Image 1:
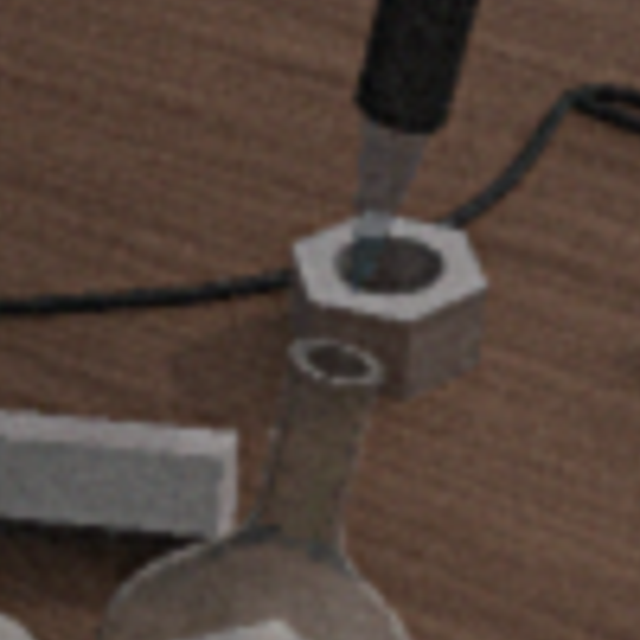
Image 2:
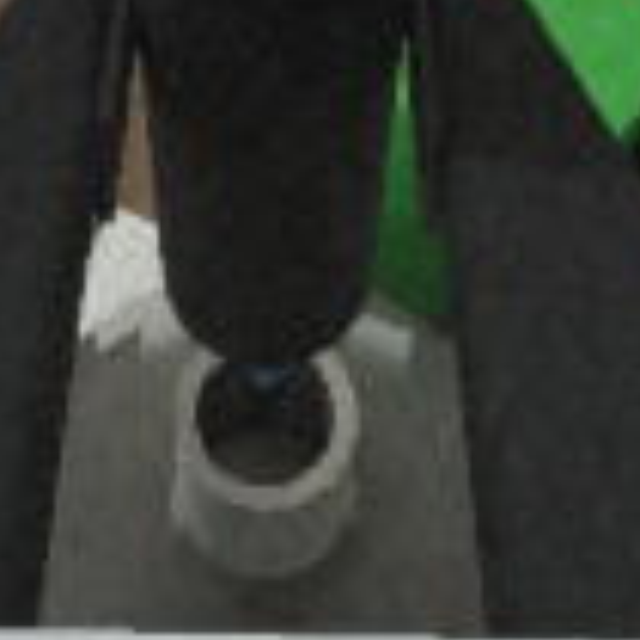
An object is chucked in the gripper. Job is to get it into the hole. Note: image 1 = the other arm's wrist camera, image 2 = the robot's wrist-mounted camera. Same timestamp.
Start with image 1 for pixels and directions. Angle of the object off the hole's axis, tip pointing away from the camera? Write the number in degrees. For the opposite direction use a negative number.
0

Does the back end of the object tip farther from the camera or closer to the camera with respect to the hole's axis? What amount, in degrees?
0°
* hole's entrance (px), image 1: (336, 362)
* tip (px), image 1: (354, 292)
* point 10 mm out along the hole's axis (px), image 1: (352, 300)
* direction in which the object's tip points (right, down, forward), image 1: [-0.22, 0.76, 0.61]
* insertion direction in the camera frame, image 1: [-0.22, 0.76, 0.61]
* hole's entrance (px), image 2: (265, 414)
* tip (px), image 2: (265, 373)
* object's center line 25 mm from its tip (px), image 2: (267, 271)
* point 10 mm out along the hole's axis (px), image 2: (265, 380)
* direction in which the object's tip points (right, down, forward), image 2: [0.01, 0.49, 0.87]
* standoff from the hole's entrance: 1.14 cm
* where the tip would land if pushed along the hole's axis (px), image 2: (265, 413)
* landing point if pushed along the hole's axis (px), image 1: (337, 362)

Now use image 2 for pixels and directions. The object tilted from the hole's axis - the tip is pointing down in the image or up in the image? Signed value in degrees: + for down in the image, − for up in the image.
0
